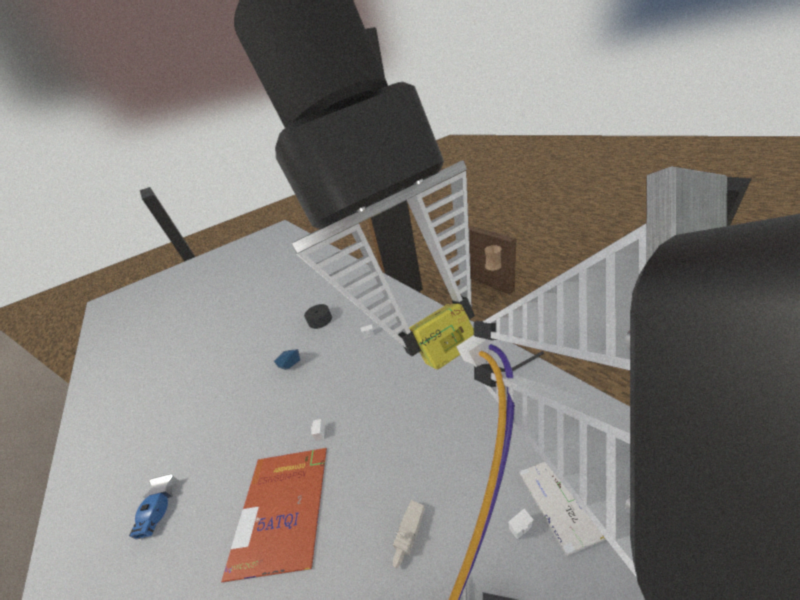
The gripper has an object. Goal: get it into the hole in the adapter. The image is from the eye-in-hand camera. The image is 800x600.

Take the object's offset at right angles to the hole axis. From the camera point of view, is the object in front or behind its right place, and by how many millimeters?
In front, 1.3 mm

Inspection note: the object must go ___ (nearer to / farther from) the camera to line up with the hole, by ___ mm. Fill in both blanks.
Farther from, 1.3 mm

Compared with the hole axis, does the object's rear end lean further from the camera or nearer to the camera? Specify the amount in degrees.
further, 1°

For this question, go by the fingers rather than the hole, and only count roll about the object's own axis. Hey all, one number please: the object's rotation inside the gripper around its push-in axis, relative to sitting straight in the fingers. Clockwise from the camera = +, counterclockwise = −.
-29°

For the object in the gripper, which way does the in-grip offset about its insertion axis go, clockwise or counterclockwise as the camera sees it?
counterclockwise

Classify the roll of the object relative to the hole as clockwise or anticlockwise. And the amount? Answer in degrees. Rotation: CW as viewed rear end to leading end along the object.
0°

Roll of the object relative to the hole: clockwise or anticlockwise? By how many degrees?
0°

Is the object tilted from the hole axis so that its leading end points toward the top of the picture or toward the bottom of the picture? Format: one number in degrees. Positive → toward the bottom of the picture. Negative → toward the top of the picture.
0

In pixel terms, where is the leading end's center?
(471, 346)

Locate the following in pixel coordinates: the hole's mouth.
(452, 340)

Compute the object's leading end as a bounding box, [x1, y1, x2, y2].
[456, 331, 485, 360]

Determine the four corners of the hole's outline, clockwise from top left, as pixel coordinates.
(438, 341), (459, 327), (465, 340), (445, 353)

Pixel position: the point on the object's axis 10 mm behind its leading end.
(481, 348)

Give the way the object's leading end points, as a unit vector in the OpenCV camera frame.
[-0.29, 0.00, 0.96]

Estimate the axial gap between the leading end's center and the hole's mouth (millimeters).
24.9 mm

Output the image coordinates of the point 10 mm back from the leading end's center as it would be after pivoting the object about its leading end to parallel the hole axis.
(481, 348)

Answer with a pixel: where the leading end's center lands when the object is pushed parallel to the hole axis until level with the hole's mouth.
(450, 340)

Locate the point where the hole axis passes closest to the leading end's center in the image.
(473, 346)

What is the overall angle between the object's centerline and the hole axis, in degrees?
1°

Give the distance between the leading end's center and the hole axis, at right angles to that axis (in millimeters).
1.3 mm
